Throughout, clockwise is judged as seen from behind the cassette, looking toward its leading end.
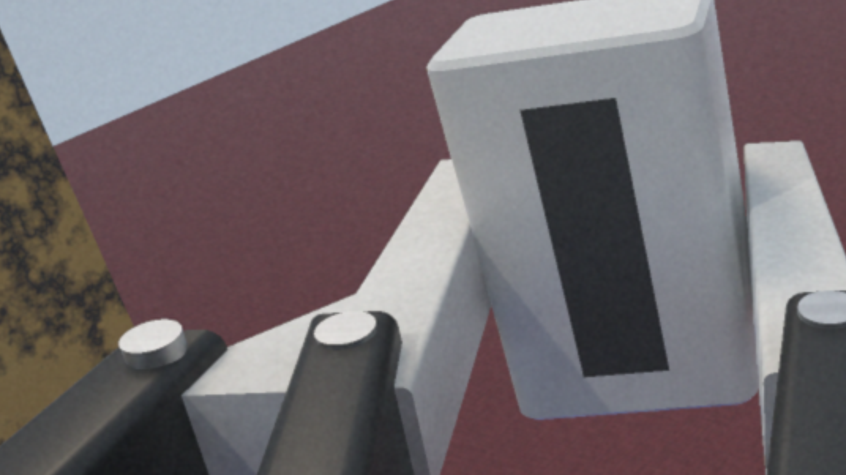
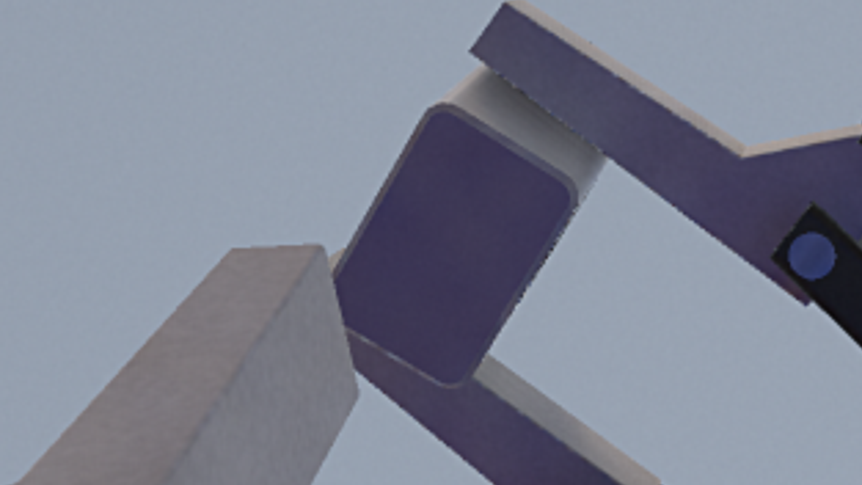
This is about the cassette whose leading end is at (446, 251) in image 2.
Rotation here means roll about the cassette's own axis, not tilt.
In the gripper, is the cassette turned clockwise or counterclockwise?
clockwise
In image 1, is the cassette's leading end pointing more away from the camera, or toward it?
away
